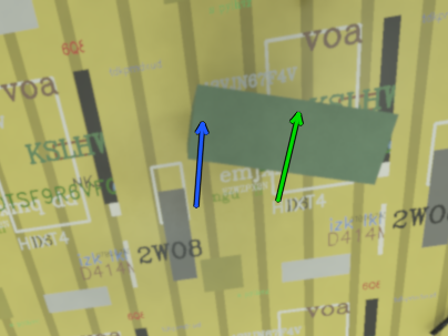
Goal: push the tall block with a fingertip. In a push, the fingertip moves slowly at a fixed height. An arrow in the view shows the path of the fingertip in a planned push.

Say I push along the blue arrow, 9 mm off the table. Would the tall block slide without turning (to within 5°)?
No.
